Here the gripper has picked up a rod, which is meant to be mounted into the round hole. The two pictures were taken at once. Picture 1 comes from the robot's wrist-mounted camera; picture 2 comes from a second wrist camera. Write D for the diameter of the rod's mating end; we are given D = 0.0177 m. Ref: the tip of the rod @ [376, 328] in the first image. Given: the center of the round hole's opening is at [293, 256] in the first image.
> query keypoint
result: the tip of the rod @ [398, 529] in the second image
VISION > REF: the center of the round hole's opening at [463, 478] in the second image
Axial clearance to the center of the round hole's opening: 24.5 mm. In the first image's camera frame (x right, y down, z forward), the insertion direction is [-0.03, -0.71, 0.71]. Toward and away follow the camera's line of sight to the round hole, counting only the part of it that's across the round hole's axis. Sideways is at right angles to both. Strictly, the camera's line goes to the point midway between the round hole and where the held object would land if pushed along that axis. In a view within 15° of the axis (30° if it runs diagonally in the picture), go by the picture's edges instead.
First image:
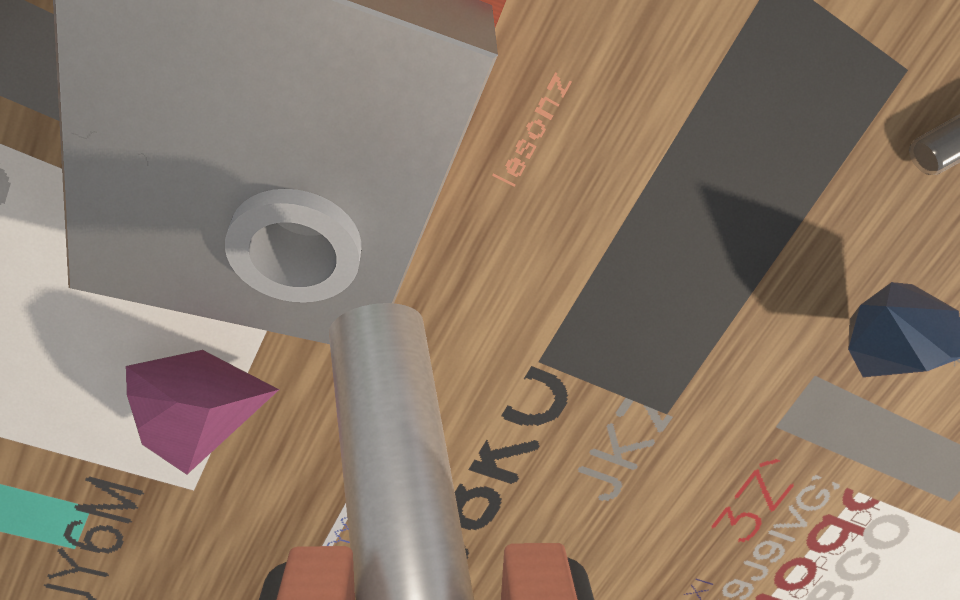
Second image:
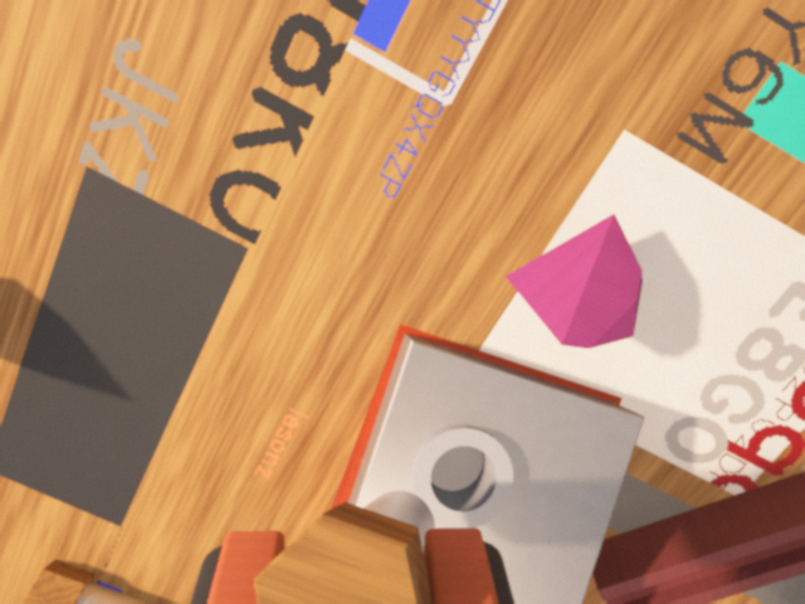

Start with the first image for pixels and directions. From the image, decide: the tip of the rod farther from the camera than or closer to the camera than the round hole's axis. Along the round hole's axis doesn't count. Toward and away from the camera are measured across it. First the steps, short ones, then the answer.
The first image: tip at [376, 328], round hole at [293, 256]
The second image: tip at [398, 529], round hole at [463, 478]
Let g be the gap along the axis, d the offset away from the first image's camera, and s the offset to the right in the first image
s ≈ 18.6 mm
In the first image it looks 9.4 mm out along the axis: 0.68 g + 0.73 d - 0.07 s = 9.4
In the second image it looks 2.3 mm out along the axis: 0.34 g - 0.69 d - 0.64 s = 2.3
Solving: g = 24.7 mm, d = -8.4 mm
So: closer

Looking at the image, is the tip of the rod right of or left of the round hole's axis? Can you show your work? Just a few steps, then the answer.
Tip at [376, 328], round hole at [293, 256]
Gap along the axis ≈ 24.5 mm
Pushed straight in, it lands at [385, 243]
Its miss has a component of 88.6 px right
Scale that way ≈ 4.77 px/mm
Offset = 88.6 / 4.77 = 18.6 mm
So: right

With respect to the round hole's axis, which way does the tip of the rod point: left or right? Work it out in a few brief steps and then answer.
Tip at [376, 328]
30 mm back along its center line: [398, 484]
If it were straight, that would be at [362, 469]
The difference has a component of 41.9 px right
At about 6.22 px/mm, that's 41.9 / 6.22 = 6.7 mm
Its tail end leans asin(6.7 / 30) = 13° that way, so its tip points left
So: left

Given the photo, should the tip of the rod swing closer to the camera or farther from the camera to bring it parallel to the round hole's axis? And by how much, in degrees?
farther, 11°
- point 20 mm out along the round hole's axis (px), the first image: [276, 324]
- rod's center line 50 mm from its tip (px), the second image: [365, 575]
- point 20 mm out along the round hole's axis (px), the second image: [477, 503]
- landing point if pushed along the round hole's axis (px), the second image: [392, 494]

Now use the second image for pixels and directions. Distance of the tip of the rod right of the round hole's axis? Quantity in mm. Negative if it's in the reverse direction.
-20.1
